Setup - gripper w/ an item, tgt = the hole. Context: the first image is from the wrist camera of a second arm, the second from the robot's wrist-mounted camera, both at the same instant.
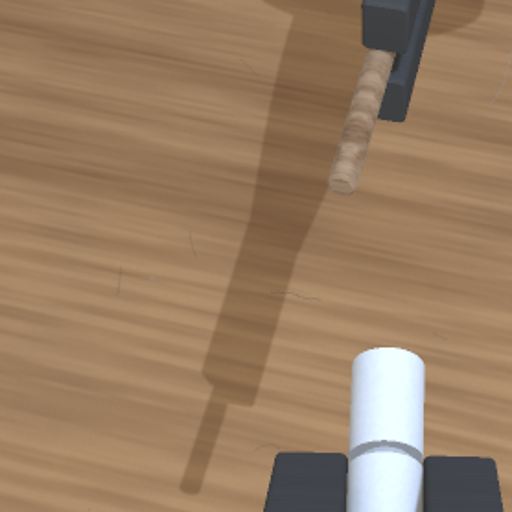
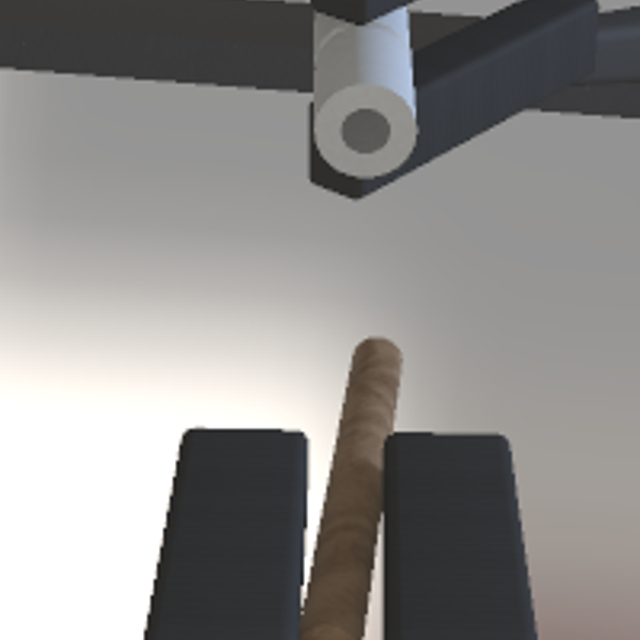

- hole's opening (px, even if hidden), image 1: (388, 367)
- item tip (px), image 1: (340, 187)
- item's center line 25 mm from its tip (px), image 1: (375, 70)
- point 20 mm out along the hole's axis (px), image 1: (391, 246)
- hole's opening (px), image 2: (365, 131)
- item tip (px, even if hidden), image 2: (377, 358)
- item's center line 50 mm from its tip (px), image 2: (334, 617)
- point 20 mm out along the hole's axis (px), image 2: (369, 228)
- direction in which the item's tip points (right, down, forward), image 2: [0.03, -0.34, 0.94]
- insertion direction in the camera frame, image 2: [-0.05, -0.50, 0.86]
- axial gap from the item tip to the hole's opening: 29.7 mm
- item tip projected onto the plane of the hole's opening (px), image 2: (371, 202)
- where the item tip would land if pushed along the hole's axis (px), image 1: (332, 362)
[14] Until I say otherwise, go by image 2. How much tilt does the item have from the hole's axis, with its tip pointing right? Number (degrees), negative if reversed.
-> 4
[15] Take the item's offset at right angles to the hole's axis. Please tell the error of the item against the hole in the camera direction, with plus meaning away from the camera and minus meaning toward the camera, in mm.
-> +7.6 mm
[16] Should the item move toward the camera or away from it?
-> toward
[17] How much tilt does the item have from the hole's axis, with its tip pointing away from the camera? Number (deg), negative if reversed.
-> 10
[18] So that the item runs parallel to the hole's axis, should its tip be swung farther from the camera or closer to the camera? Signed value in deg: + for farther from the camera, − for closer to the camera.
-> -10
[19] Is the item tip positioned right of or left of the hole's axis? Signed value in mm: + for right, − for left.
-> 0.2
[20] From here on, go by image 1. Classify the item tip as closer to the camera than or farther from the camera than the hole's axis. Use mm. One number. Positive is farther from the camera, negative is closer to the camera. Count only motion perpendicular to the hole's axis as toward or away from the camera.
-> -0.5
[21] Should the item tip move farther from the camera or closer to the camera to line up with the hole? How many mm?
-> farther, 0.5 mm
